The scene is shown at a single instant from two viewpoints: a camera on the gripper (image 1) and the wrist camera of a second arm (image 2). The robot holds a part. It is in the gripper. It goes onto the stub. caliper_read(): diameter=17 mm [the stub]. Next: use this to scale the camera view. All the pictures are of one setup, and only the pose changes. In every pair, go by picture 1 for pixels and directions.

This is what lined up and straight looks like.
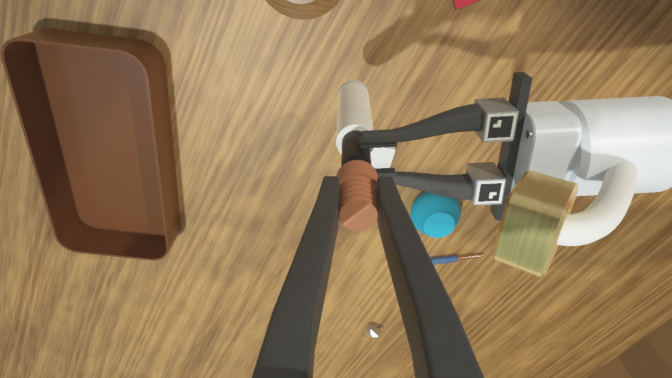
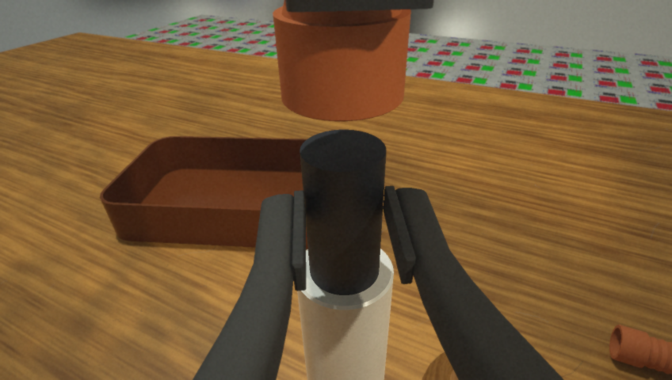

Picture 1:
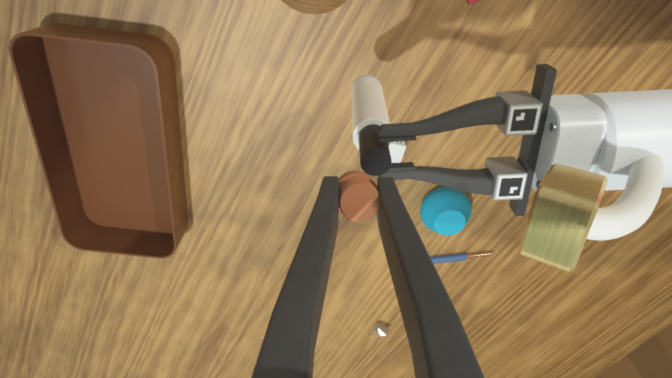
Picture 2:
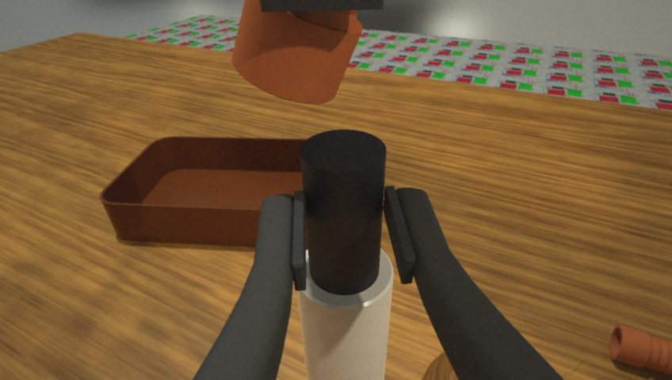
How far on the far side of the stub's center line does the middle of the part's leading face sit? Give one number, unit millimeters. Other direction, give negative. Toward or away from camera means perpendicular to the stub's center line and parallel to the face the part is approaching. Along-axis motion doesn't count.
10.1
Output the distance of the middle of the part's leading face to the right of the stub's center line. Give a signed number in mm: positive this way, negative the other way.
-12.4
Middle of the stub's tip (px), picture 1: [375, 162]

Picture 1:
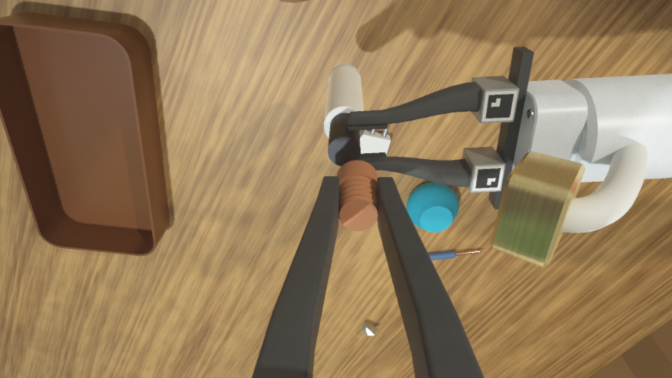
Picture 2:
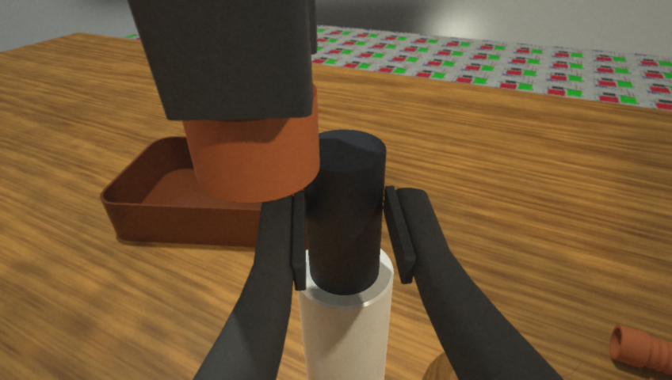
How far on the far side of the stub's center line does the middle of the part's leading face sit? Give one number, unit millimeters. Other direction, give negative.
15.6
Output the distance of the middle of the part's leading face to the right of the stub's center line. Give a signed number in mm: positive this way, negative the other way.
6.3
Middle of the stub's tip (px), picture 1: [344, 151]

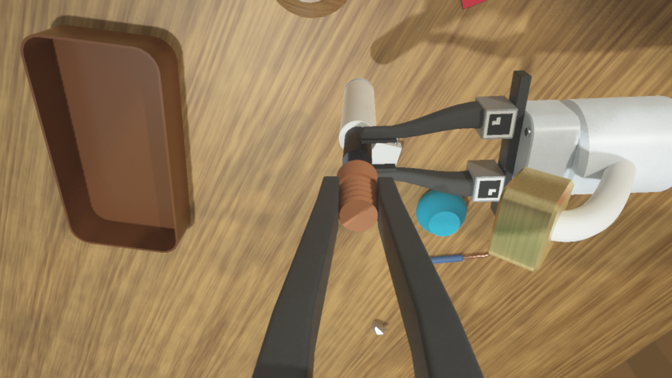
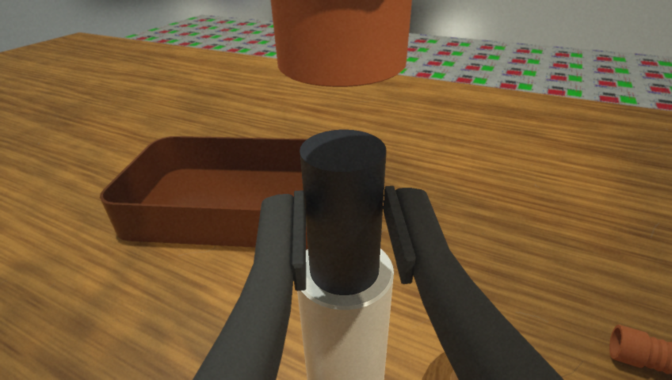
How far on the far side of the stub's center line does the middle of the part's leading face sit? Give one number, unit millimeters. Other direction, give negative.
0.1
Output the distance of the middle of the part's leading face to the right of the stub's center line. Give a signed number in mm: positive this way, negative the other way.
0.1
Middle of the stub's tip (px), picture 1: [357, 163]

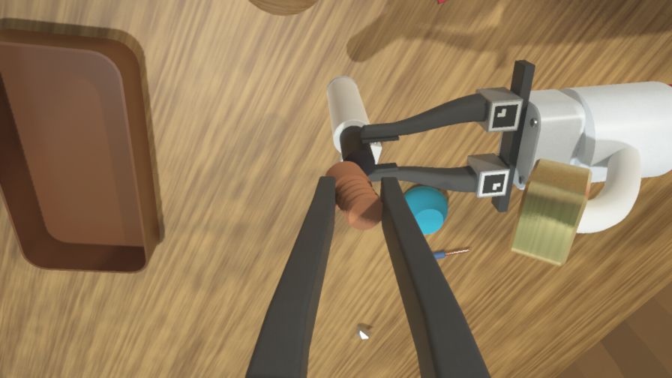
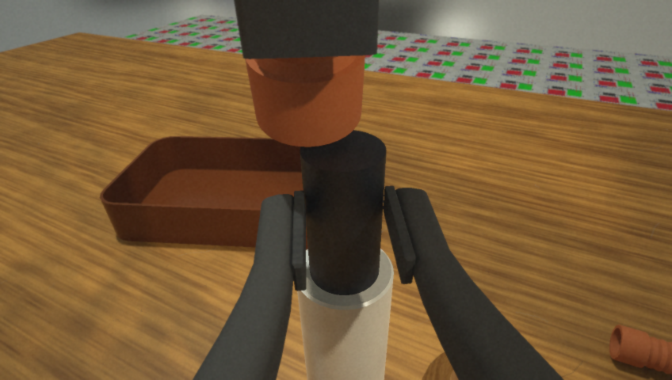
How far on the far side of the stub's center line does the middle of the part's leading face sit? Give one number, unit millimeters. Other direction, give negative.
5.0
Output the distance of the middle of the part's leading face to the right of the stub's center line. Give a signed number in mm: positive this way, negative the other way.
-10.1
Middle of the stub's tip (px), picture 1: [359, 164]

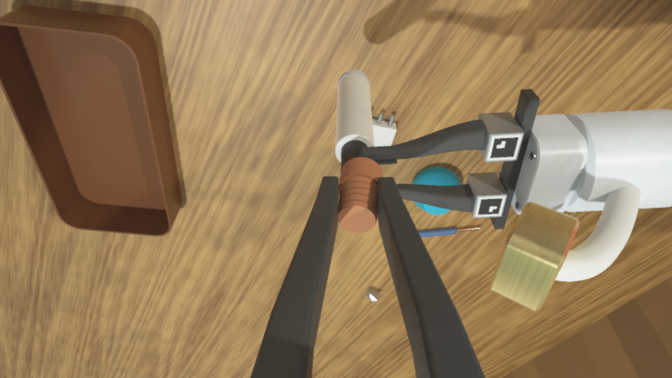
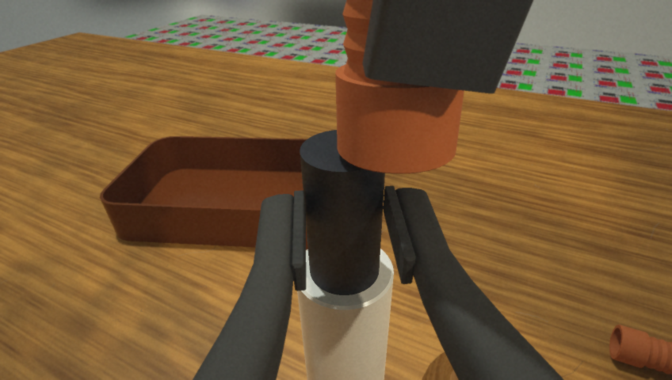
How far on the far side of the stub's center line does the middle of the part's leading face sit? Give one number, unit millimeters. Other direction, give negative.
-9.6
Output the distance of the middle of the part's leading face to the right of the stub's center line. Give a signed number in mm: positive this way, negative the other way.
3.4
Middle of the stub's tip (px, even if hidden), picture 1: [355, 186]
